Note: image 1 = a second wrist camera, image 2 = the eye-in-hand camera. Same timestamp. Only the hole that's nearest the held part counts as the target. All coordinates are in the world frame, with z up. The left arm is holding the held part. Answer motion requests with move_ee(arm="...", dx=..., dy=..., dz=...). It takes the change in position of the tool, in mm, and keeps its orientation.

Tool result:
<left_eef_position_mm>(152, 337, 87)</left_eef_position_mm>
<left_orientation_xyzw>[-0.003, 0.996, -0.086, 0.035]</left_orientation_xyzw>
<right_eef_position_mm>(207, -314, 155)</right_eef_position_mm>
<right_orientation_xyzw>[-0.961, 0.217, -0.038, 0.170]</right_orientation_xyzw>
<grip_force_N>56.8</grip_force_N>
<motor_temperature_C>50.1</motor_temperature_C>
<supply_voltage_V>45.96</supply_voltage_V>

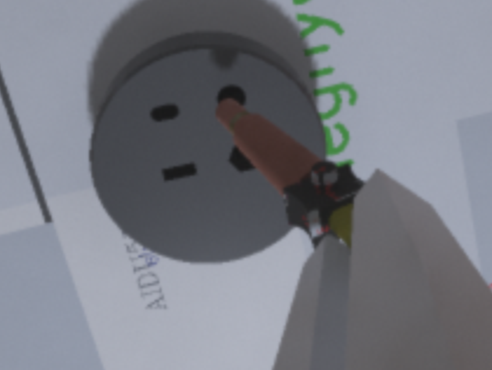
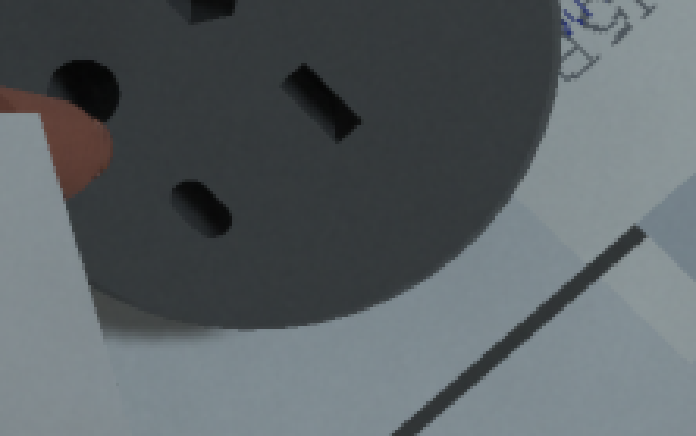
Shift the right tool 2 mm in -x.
move_ee(arm="right", dx=-2, dy=0, dz=0)
